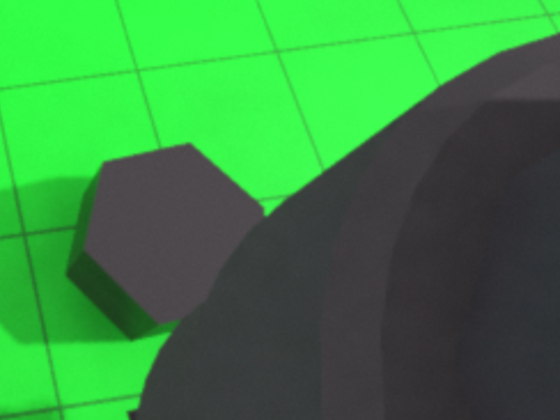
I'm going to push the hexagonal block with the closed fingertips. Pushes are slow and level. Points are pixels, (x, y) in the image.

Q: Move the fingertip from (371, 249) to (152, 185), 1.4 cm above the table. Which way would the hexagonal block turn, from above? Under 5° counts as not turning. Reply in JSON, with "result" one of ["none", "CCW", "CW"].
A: {"result": "CCW"}
